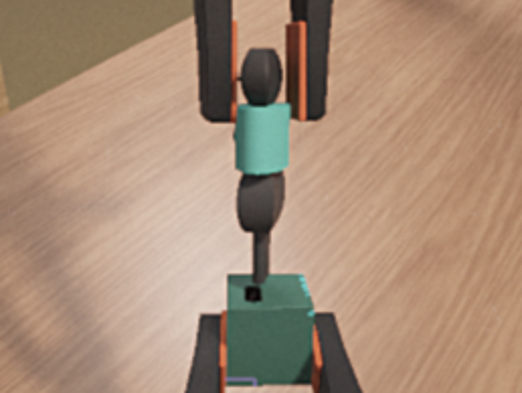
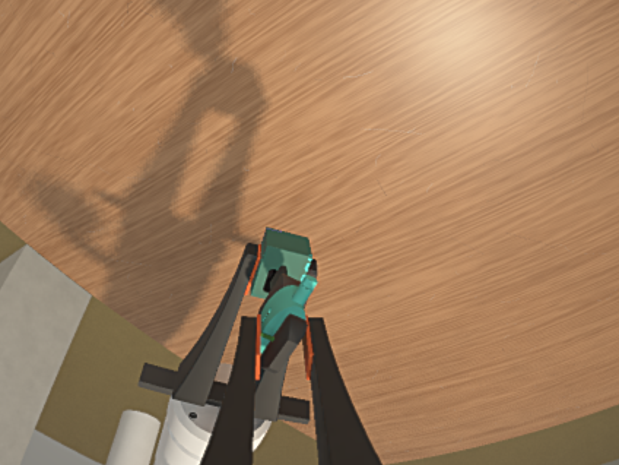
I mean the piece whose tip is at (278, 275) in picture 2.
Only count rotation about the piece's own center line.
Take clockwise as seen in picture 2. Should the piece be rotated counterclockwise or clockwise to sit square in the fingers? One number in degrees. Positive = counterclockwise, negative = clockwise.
27
